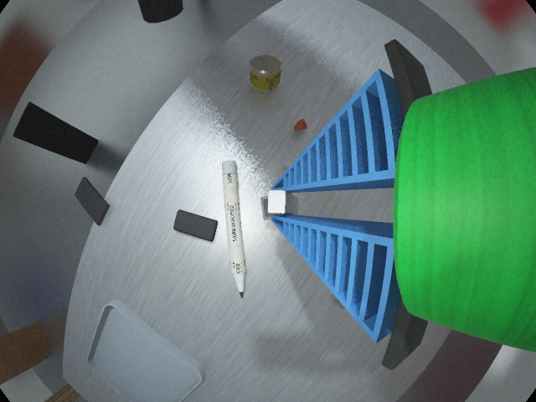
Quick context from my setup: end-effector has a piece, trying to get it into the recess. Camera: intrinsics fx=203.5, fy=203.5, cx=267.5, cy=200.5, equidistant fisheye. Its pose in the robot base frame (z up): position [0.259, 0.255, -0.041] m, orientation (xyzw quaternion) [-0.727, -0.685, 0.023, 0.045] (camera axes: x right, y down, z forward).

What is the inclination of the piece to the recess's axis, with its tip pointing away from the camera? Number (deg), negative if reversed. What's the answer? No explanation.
15

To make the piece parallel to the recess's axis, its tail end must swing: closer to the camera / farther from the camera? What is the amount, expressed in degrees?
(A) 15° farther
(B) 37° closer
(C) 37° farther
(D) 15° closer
A

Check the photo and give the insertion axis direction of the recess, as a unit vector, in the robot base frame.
[-0.05, 0.57, -0.82]

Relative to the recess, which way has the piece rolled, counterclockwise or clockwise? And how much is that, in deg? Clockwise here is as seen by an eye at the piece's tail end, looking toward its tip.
9° clockwise

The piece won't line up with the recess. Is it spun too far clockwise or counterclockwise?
It's spun 9° too far clockwise.

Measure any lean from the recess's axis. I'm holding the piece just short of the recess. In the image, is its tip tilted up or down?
Down

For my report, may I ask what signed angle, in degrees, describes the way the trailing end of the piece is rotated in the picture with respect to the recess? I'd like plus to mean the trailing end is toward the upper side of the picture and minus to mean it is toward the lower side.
+4°

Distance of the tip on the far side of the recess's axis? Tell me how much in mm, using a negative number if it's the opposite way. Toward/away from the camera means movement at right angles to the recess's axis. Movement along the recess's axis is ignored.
-25.2

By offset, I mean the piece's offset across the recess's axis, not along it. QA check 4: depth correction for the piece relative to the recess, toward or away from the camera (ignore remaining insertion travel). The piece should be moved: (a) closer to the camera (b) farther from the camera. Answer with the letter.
b

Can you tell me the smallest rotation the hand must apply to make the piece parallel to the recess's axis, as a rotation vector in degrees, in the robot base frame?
[15, 3, 2]

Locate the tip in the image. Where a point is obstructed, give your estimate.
(291, 206)

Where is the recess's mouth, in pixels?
(270, 207)

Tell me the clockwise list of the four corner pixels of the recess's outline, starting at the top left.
(262, 199), (275, 197), (277, 215), (265, 217)

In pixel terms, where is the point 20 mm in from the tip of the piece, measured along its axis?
(286, 204)

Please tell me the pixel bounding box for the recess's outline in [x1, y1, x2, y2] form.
[262, 197, 277, 217]

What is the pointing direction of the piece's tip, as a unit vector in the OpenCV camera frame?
[0.31, 0.09, 0.95]

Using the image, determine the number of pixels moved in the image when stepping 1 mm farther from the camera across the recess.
0.9

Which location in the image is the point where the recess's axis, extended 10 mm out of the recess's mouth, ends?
(263, 207)

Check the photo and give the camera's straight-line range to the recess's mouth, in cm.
18.6 cm

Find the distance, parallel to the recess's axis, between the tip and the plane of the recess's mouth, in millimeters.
6.3 mm

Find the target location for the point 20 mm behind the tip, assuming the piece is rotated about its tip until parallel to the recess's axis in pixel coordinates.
(279, 207)

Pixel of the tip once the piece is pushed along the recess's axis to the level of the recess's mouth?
(294, 206)

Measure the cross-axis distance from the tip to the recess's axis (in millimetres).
25.2

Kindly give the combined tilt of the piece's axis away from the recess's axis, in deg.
16
